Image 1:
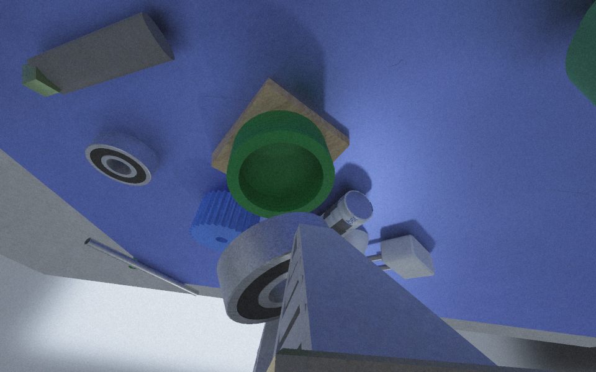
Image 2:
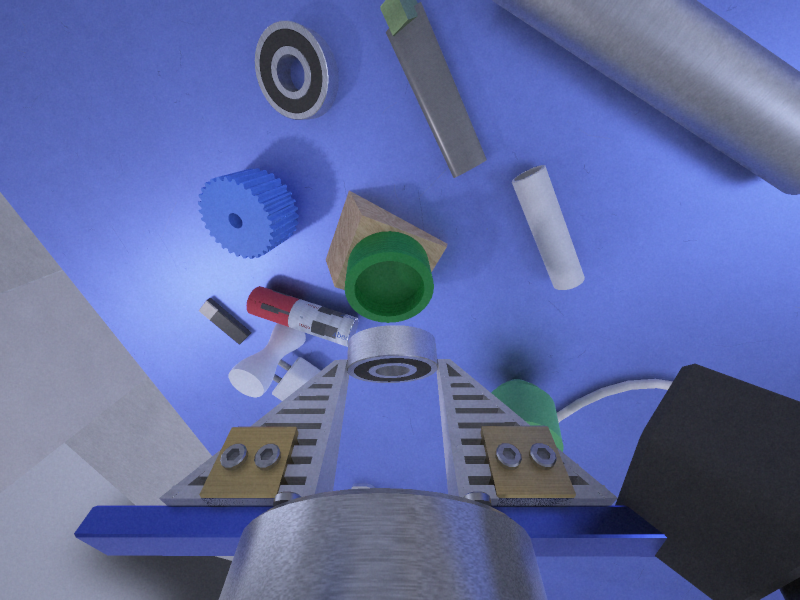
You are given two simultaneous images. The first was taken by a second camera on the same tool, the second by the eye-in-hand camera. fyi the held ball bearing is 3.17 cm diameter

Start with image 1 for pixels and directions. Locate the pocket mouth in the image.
(281, 180)
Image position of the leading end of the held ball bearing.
(277, 254)
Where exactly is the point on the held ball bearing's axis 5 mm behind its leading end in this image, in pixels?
(284, 270)
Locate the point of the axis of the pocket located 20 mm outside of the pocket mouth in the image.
(283, 217)
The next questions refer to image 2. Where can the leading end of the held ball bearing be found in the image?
(392, 343)
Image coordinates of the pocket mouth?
(389, 290)
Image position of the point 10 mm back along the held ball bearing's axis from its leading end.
(392, 370)
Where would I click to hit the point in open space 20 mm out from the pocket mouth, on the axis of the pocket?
(391, 321)
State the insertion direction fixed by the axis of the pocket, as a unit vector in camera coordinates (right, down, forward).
[-0.05, -0.64, 0.77]
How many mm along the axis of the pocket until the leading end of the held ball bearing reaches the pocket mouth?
34.6 mm
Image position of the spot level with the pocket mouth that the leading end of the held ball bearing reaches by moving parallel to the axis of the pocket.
(389, 286)
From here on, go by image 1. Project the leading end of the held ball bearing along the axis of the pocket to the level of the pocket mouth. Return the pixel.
(275, 179)
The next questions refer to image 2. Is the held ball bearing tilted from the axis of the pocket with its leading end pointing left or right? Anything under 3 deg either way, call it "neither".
neither
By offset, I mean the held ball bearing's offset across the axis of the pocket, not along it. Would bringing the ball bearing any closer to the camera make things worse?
Yes
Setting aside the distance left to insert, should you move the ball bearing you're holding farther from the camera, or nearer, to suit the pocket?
Farther
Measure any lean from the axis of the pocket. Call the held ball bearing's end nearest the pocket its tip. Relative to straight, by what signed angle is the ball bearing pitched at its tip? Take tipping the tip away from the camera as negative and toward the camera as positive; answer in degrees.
+20°
